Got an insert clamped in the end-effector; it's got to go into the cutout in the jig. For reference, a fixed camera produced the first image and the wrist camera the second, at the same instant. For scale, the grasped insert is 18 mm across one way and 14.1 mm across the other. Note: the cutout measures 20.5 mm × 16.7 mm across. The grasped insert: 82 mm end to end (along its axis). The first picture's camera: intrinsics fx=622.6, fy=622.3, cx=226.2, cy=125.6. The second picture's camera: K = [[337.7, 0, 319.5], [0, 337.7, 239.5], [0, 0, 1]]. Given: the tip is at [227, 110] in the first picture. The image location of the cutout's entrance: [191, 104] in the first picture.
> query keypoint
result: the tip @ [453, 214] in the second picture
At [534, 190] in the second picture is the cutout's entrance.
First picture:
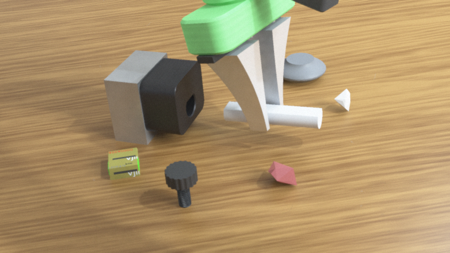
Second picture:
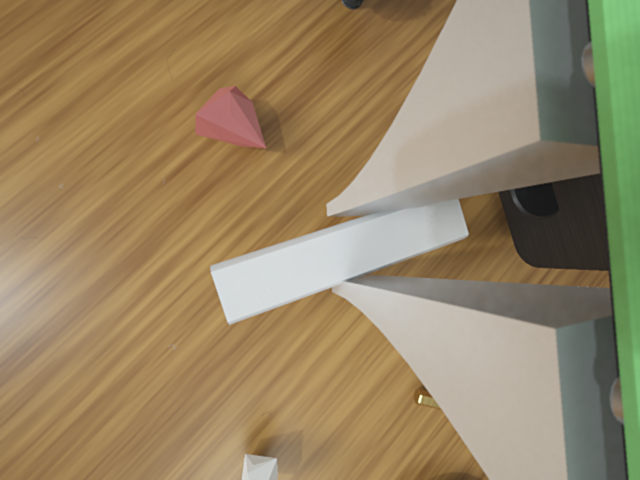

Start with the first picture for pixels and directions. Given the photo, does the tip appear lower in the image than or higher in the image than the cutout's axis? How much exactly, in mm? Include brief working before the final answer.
Tip at [227, 110], cutout at [191, 104]
Gap along the axis ≈ 33.9 mm
Pushed straight in, it lands at [190, 106]
Its miss has a component of 1.5 px toward the bottom of the picture
Scale that way ≈ 1.13 px/mm
Offset = 1.5 / 1.13 = 1.3 mm
=> 1.3 mm lower
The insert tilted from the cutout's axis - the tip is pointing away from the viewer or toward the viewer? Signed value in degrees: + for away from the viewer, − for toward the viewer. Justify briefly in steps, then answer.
If it were straight, the insert would be seen about 71° from end-on
It's seen about 71° from end-on
Its back end leans 71 - 71 = 0°
=> 0
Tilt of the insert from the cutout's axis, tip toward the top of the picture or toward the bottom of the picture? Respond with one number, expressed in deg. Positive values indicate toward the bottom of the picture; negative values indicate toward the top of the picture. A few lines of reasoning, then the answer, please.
Tip at [227, 110]
50 mm back along its center line: [282, 114]
If it were straight, that would be at [282, 116]
The difference has a component of 1.9 px toward the top of the picture
At about 1.19 px/mm, that's 1.9 / 1.19 = 1.6 mm
Its back end leans asin(1.6 / 50) = 2° that way, so its tip points toward the bottom of the picture
=> +2
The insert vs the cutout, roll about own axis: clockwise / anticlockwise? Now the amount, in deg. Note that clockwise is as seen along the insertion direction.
2 deg clockwise
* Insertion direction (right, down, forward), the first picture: [-0.94, -0.12, 0.32]
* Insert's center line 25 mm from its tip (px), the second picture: [390, 236]
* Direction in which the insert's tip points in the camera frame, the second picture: [0.92, -0.30, 0.23]
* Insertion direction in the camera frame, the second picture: [0.93, -0.29, 0.20]
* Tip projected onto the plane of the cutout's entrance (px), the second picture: [531, 189]
